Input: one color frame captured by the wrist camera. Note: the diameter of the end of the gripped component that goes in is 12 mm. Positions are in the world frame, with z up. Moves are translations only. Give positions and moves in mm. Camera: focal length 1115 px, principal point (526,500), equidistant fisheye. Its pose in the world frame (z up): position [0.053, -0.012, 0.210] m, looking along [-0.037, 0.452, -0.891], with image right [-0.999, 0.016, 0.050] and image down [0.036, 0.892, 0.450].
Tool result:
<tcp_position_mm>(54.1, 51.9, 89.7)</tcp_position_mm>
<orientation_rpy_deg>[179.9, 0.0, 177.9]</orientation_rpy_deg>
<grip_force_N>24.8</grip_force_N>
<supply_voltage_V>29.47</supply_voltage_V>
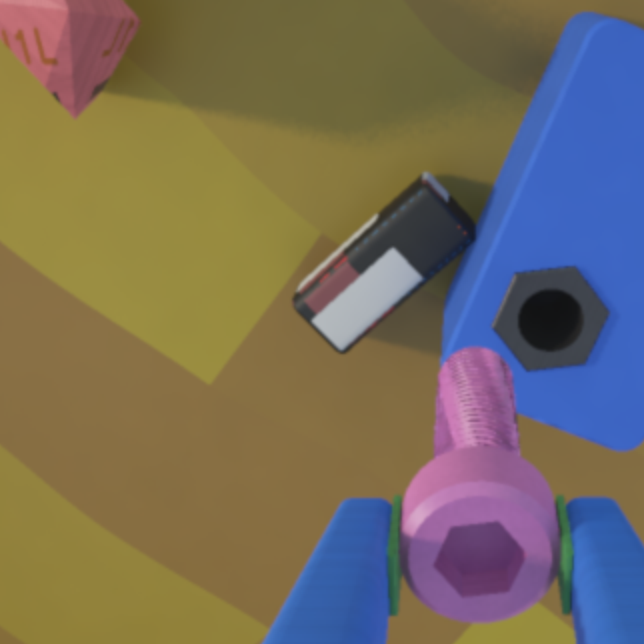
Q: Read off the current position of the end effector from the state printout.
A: (54.1, 51.9, 89.7)

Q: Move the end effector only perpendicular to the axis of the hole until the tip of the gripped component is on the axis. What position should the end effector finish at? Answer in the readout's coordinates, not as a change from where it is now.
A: (39.1, 56.0, 89.7)

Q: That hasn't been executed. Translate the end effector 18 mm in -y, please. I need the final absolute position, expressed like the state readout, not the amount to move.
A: (54.1, 33.9, 89.7)
